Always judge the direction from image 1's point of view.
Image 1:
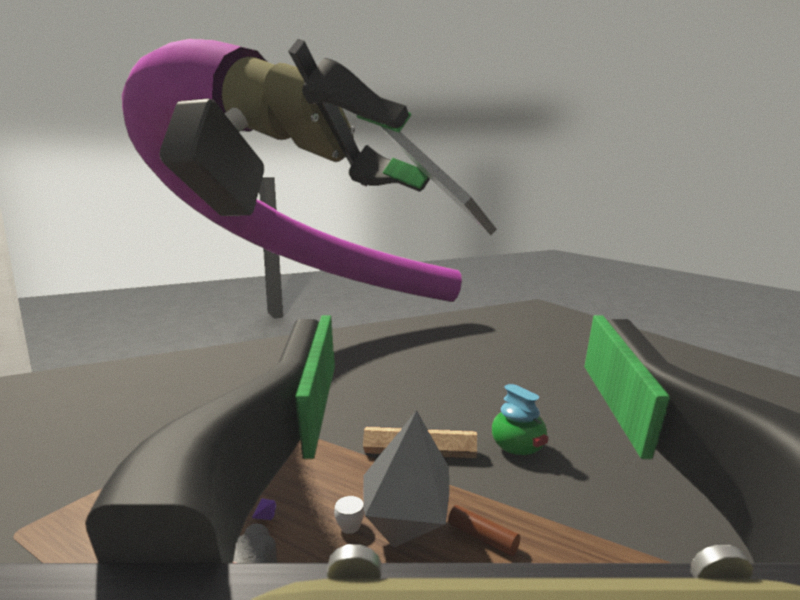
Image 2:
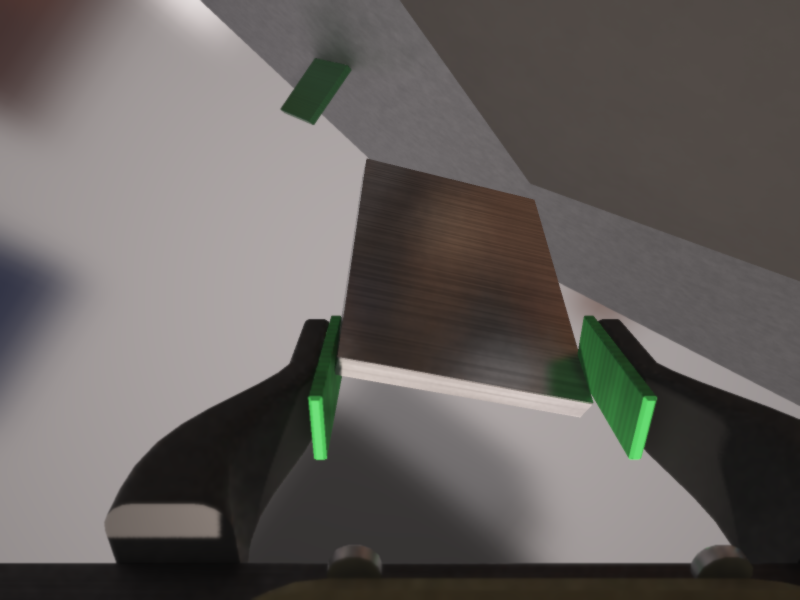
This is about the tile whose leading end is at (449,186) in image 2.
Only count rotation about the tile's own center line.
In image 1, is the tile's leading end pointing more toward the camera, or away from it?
Toward
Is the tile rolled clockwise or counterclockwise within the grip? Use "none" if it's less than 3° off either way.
Counterclockwise
